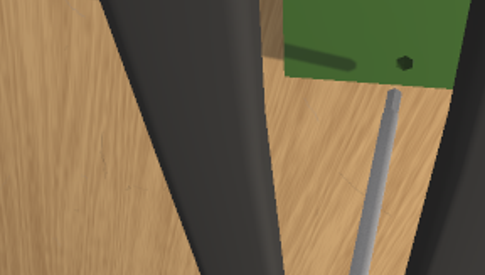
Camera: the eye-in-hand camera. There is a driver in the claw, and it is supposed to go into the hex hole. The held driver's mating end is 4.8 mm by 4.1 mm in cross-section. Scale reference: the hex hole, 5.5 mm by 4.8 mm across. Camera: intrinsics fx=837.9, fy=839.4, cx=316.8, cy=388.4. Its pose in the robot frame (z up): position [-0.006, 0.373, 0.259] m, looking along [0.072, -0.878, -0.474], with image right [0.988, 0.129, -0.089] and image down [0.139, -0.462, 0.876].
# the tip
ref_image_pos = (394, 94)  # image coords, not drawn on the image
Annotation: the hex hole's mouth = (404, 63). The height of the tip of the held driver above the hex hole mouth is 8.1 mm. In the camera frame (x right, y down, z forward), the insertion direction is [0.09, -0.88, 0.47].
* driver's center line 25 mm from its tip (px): (383, 152)
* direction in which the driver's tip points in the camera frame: [0.18, -0.83, 0.53]
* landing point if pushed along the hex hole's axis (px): (395, 74)
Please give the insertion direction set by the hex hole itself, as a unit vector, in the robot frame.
[0.00, 0.00, -1.00]
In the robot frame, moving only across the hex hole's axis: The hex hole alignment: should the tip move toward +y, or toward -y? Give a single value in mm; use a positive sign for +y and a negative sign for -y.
4.6
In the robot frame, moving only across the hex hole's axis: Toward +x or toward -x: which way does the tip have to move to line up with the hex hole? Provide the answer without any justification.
+x
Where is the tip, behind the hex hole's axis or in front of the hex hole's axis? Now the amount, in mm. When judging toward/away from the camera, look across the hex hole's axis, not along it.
4.2 mm behind
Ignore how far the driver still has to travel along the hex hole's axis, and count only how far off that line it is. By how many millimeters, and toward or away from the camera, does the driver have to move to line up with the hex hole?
4.2 mm toward the camera.
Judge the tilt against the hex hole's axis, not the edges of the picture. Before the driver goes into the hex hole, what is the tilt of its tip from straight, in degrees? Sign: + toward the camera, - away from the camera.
-4°
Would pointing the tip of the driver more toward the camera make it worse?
No
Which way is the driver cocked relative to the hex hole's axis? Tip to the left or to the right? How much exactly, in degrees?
5° right
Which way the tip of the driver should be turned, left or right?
It should be turned to the left.
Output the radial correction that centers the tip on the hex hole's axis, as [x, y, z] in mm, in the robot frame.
[1.7, 4.6, 0.0]
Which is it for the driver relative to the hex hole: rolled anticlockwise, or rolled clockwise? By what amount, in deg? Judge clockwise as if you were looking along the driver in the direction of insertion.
Hard to tell from this view: probably between 20° clockwise and 10° anticlockwise. I'd look again from closer, or from another side.
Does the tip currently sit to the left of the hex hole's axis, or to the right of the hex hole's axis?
left
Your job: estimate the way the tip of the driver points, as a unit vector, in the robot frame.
[0.10, -0.06, -0.99]
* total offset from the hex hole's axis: 4.9 mm
